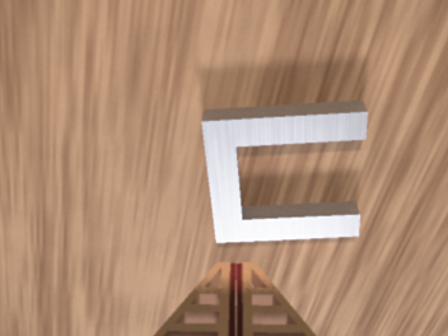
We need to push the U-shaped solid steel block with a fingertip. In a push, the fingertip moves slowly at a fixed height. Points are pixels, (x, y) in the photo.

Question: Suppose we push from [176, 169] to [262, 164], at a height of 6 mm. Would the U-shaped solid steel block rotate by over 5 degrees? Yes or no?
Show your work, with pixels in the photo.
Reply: In the photo, it goes mostly right.
The center of mass is at [270, 176].
The push's line passes above the center of mass.
Pushing right, above the center of mass, turns it clockwise.
Answer: Yes
